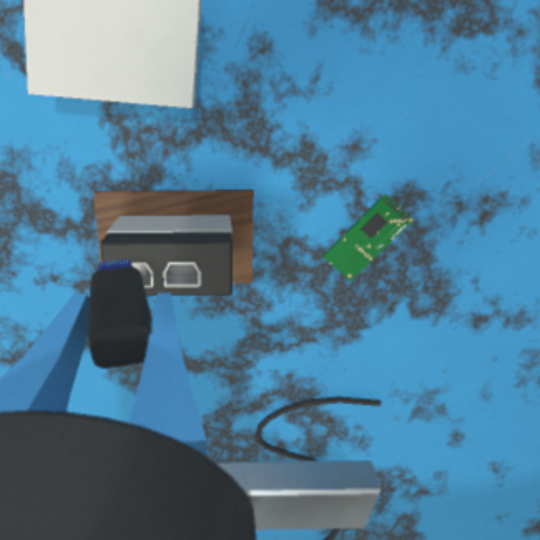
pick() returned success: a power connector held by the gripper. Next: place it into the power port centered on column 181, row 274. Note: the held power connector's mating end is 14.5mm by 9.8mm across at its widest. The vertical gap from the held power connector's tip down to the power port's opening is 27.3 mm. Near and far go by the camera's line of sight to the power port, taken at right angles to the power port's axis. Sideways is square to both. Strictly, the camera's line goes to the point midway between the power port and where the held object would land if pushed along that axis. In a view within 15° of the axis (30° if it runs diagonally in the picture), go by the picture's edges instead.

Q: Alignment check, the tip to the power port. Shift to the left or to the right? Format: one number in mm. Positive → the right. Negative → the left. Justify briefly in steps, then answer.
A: Tip at (115, 272), power port at (181, 274)
Gap along the axis ≈ 27.3 mm
Pushed straight in, it lands at (129, 248)
Its miss has a component of 58.0 px to the left
Scale that way ≈ 2.27 px/mm
Offset = 58.0 / 2.27 = 25.6 mm
=> +25.6

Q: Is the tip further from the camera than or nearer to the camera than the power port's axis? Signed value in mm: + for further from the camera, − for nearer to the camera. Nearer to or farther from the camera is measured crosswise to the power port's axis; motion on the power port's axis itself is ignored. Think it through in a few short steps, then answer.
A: Tip at (115, 272), power port at (181, 274)
Gap along the axis ≈ 27.3 mm
Pushed straight in, it lands at (129, 248)
Its miss has a component of 7.9 px nearer to the camera
Scale that way ≈ 2.1 px/mm
Offset = 7.9 / 2.1 = 3.8 mm
=> -3.8

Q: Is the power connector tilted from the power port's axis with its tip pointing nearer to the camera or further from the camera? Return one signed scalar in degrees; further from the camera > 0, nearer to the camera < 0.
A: +5

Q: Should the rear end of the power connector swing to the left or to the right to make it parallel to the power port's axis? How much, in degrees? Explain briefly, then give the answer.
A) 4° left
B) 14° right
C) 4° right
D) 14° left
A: Tip at (115, 272)
50 mm back along its center line: (122, 345)
If it were straight, that would be at (72, 348)
The difference has a component of 46.0 px to the right
At about 3.9 px/mm, that's 46.0 / 3.9 = 11.8 mm
Its rear end leans asin(11.8 / 50) = 14° that way, so its tip points to the left
=> D

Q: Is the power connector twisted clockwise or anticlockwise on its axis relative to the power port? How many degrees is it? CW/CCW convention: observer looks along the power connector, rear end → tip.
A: 0°

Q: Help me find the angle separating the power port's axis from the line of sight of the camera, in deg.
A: 23

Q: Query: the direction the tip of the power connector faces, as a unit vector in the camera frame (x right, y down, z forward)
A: [-0.26, -0.28, 0.92]

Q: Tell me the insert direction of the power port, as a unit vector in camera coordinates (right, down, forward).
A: [-0.01, -0.29, 0.96]

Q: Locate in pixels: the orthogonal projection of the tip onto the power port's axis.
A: (177, 302)
